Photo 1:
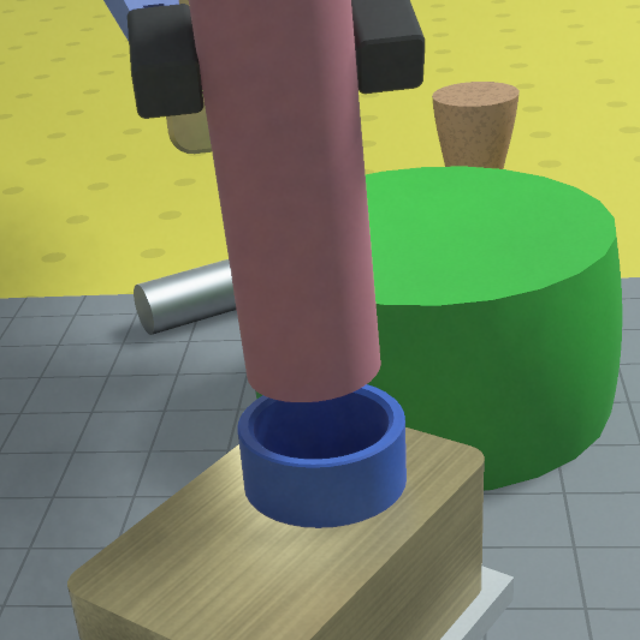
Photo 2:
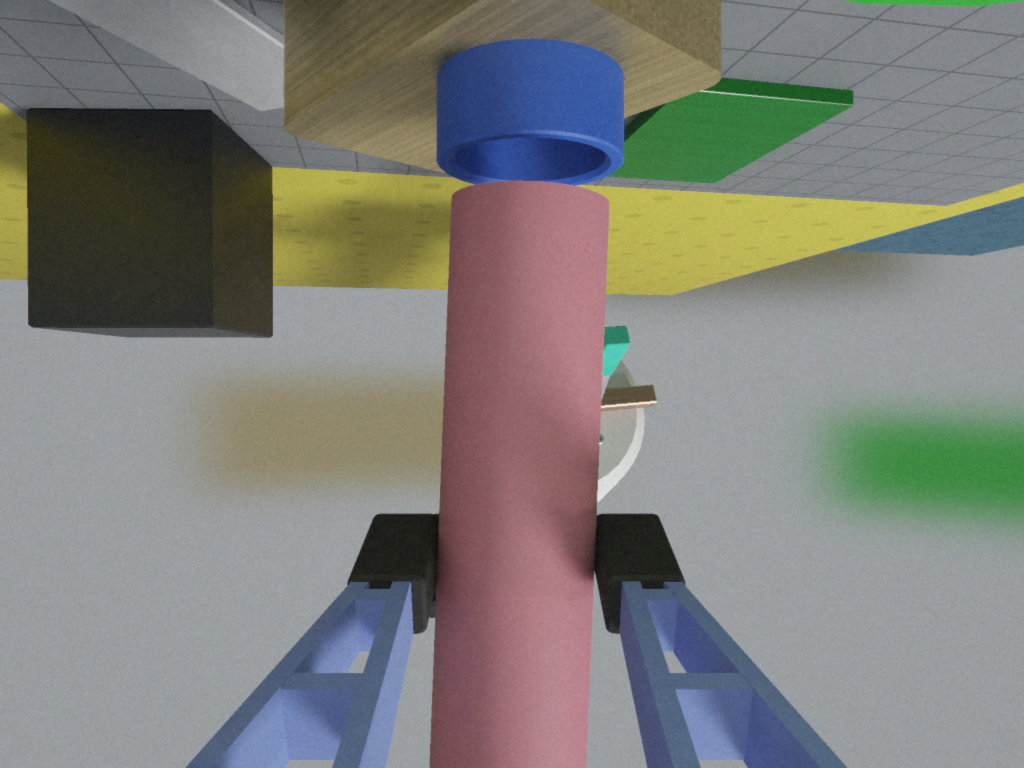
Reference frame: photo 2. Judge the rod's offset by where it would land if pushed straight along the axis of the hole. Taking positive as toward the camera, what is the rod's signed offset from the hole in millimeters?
+5.9 mm
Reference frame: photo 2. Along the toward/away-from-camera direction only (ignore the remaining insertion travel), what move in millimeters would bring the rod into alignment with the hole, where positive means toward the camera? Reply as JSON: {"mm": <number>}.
{"mm": -5.9}
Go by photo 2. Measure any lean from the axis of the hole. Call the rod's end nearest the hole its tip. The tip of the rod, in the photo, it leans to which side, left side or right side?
right
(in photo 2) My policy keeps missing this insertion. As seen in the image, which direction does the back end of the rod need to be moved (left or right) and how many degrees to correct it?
Right, 2 degrees
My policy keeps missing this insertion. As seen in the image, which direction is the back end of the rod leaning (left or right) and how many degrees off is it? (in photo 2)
Left, 2 degrees
